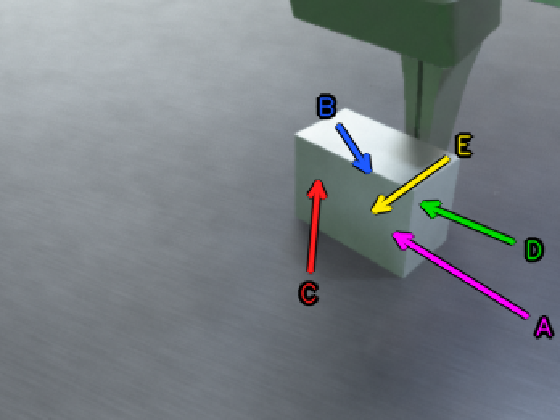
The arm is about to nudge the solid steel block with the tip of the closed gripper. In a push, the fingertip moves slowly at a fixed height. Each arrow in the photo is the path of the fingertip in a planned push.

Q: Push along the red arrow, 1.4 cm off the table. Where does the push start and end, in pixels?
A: From [310, 270] to [318, 183]

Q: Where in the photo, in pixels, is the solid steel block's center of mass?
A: [372, 188]

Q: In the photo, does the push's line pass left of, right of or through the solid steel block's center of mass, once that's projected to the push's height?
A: Left of it

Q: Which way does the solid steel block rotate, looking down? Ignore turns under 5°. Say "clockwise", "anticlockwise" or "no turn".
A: clockwise
